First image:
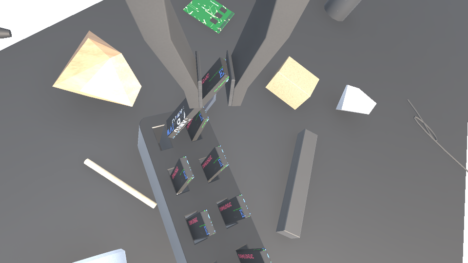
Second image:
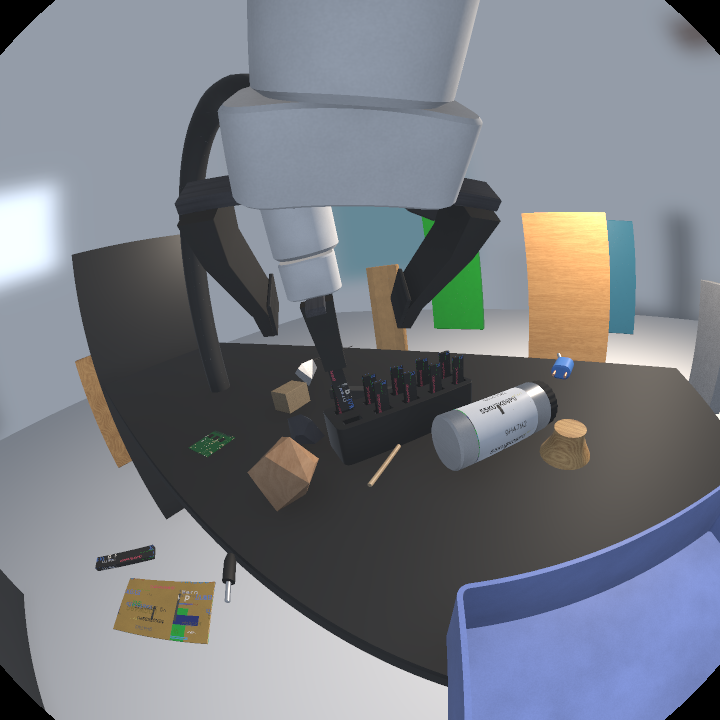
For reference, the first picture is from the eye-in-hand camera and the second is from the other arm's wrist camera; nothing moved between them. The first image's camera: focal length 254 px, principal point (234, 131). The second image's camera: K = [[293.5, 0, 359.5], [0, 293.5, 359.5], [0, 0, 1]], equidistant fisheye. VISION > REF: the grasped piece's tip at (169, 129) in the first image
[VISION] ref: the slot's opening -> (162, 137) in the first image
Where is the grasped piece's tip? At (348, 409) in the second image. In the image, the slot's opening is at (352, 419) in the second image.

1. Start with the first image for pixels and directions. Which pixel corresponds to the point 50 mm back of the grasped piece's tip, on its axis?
(206, 87)
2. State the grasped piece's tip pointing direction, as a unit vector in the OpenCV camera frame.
[-0.61, 0.51, 0.60]
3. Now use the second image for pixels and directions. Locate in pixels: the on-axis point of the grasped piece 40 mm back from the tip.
(335, 371)
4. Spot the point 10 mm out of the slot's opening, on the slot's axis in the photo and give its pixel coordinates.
(350, 410)
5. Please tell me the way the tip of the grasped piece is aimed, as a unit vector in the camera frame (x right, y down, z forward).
[0.32, 0.95, -0.03]
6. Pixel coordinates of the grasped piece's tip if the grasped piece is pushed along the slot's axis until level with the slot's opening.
(350, 418)
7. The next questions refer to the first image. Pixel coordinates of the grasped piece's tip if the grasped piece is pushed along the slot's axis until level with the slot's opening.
(167, 135)
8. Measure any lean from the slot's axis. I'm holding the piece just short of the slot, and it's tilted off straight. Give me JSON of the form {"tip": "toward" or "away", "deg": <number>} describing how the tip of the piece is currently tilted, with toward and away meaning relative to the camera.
{"tip": "toward", "deg": 14}
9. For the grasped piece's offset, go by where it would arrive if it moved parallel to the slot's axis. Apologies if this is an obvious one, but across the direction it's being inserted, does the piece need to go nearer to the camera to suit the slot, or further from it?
nearer
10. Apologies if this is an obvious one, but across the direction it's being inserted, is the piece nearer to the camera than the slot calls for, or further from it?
further
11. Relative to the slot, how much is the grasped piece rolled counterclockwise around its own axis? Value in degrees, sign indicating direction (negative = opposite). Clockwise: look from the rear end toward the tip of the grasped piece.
-17
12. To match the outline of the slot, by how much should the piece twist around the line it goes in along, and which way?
Anticlockwise, 17°.
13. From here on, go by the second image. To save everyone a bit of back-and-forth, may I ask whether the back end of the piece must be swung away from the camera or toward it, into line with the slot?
Toward
